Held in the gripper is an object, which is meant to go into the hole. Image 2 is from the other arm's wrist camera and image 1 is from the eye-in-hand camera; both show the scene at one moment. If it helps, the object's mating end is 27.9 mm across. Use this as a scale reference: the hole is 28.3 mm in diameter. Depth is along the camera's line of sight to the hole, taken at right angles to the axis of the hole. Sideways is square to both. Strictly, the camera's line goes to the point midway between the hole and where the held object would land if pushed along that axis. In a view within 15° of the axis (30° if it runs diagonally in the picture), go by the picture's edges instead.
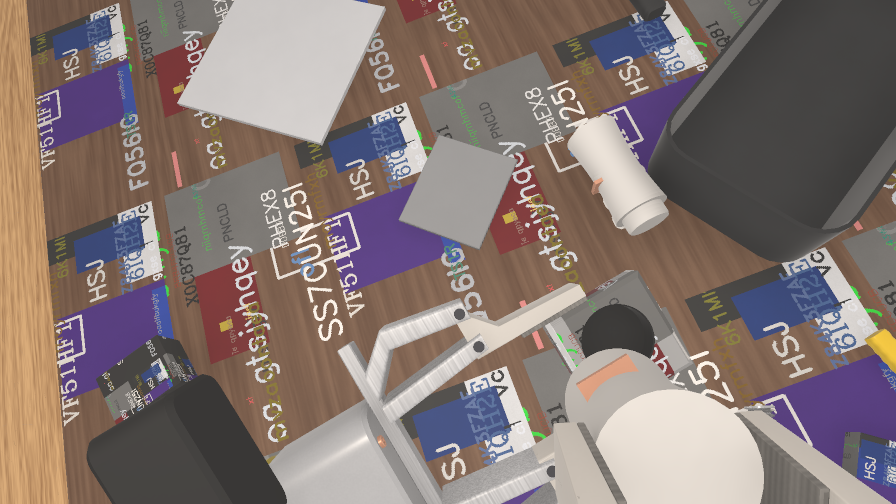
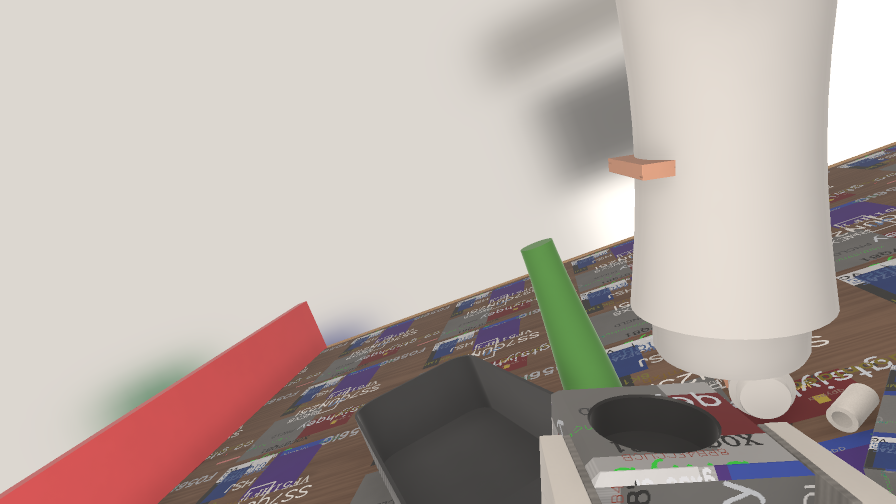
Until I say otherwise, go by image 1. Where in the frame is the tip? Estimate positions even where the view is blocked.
(613,395)

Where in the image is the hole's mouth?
(618,340)

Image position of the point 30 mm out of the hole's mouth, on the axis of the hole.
(644,354)

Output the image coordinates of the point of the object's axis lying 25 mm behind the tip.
(627,412)

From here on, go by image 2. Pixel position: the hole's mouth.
(651,420)

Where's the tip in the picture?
(727,348)

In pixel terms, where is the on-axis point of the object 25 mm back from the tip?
(725,227)

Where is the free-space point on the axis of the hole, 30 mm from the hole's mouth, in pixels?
(651,296)

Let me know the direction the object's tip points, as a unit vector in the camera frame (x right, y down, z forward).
[0.14, 0.96, 0.24]

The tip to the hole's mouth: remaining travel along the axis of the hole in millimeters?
22.6 mm

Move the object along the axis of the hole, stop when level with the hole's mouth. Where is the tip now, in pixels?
(725,453)

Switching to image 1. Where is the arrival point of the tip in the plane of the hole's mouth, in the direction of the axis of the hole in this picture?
(596,380)

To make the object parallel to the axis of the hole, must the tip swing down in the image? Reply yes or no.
no

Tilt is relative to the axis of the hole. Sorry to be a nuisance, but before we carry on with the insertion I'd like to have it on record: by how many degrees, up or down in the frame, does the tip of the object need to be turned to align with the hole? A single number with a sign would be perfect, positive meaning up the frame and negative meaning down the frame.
+2°

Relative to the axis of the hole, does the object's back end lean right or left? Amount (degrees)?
7° left

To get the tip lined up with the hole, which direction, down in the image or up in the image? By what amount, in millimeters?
15.9 mm up
